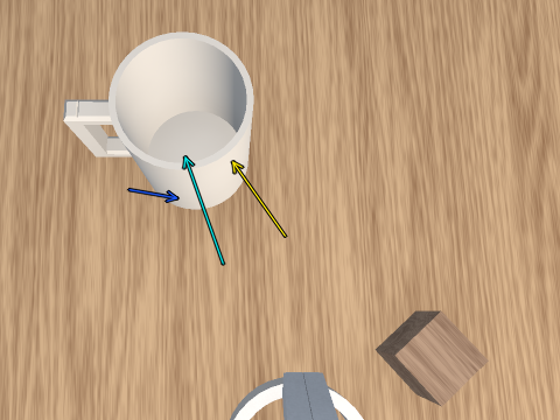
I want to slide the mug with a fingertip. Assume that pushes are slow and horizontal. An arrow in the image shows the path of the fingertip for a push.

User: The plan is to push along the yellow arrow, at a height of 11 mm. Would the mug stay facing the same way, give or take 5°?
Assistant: No
